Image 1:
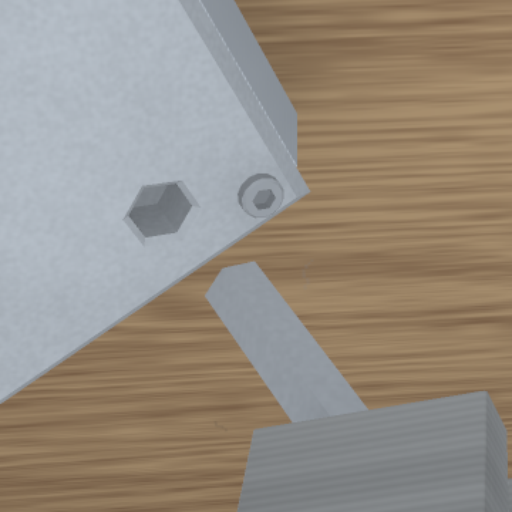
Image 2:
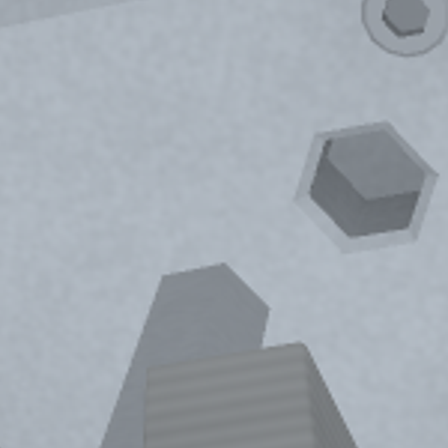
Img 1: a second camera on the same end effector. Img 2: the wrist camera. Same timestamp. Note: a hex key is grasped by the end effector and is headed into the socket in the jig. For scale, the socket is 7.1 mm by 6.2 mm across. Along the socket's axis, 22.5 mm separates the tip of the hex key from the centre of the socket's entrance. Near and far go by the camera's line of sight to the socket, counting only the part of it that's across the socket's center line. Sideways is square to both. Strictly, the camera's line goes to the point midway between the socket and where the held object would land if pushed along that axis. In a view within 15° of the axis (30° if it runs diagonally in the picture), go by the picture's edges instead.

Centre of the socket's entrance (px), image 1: (162, 213)
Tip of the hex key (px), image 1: (235, 285)
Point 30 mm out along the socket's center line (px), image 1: (271, 369)
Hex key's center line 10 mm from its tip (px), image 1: (283, 352)
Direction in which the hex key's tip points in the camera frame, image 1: [-0.55, -0.59, 0.60]
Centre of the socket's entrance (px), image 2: (365, 188)
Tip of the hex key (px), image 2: (208, 318)
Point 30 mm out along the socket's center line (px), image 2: (271, 401)
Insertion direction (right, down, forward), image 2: [0.19, -0.31, 0.93]
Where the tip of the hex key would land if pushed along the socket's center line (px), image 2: (288, 172)
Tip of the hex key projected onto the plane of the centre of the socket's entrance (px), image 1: (156, 177)

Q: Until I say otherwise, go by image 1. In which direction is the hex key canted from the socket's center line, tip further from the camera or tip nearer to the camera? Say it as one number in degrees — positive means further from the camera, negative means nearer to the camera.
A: -6

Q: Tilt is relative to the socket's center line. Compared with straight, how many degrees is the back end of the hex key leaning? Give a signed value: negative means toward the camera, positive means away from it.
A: +6°

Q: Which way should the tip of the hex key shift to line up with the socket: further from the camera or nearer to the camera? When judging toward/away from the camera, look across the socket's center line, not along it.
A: Further

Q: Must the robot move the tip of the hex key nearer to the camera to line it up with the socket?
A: No

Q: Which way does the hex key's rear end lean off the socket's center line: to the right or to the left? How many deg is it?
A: 0°

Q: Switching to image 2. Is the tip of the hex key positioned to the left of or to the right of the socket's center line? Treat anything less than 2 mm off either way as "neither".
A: Left

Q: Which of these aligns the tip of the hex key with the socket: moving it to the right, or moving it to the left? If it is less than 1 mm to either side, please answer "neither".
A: Right
